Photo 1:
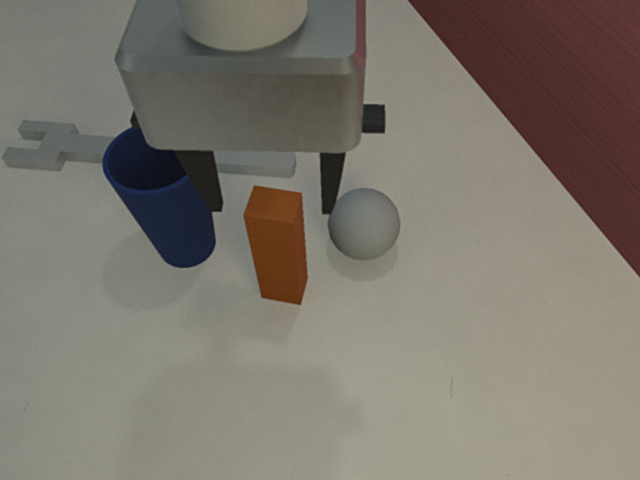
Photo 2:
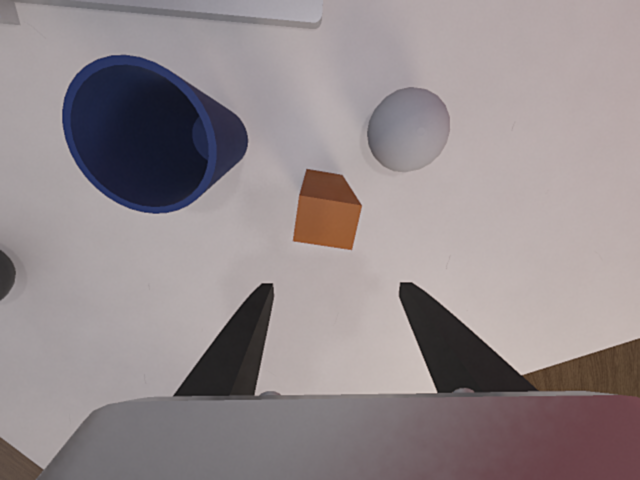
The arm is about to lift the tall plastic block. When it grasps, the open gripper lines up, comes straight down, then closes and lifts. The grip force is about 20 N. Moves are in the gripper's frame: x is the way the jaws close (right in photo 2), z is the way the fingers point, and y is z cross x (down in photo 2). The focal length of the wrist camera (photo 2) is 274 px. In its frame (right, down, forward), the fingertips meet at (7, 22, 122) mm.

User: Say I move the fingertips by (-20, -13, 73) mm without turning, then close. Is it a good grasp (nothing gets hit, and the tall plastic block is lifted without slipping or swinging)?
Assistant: No

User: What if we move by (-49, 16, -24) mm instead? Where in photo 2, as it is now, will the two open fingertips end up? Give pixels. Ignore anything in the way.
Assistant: (140, 359) and (285, 357)

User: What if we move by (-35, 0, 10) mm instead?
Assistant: (202, 279) and (319, 278)

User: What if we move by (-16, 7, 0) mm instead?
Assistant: (240, 304) and (362, 302)
